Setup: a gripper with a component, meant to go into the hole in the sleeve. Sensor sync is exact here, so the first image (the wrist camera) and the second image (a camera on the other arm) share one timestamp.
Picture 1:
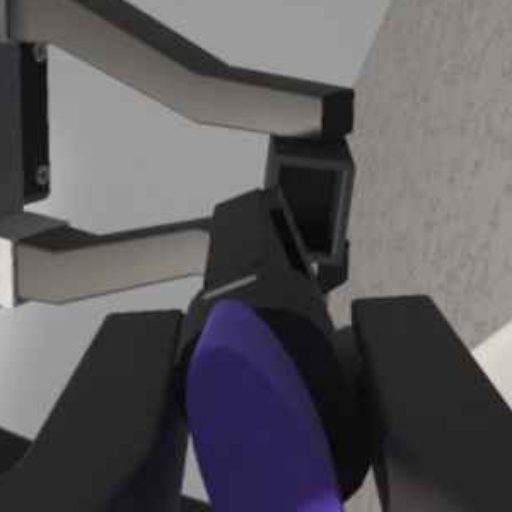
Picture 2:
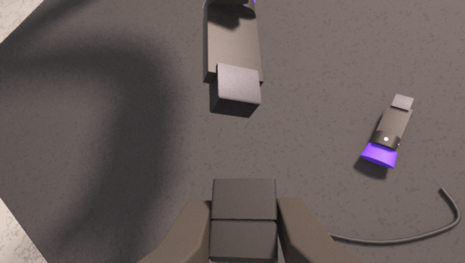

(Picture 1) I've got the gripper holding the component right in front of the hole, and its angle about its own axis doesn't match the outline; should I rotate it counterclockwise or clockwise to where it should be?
Rotate it 29° clockwise.
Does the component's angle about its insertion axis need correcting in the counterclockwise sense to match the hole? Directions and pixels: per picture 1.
No.
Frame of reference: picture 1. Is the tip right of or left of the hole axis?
left
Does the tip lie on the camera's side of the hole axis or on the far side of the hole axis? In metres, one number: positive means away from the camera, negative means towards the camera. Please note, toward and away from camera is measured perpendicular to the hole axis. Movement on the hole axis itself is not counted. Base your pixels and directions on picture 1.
-0.005
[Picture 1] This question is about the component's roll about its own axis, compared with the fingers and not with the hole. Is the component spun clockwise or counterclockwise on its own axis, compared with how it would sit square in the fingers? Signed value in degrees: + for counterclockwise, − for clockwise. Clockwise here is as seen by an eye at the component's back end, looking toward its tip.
18
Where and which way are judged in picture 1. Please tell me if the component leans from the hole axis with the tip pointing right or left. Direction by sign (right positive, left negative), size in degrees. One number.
-1
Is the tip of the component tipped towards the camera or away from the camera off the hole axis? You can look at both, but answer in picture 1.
away
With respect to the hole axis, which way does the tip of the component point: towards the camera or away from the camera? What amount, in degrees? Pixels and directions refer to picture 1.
5° away
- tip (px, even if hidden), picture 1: [264, 240]
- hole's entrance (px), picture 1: [307, 211]
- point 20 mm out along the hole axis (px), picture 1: [314, 254]
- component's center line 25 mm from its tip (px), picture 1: [267, 299]
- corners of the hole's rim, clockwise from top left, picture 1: [282, 166], [344, 172], [332, 255], [272, 248]
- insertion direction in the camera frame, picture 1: [0.03, -0.23, 0.97]
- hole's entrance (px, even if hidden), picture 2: [246, 185]
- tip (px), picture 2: [235, 108]
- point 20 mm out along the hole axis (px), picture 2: [247, 131]
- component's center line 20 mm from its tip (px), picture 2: [232, 63]
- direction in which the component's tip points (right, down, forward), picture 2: [0.05, 0.89, -0.45]
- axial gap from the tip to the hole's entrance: 0.025 m
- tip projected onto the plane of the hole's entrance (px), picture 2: [232, 177]
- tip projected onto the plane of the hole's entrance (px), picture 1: [264, 187]
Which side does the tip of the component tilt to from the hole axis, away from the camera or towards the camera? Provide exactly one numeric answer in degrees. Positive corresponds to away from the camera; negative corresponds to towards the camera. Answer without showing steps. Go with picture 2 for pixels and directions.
-1
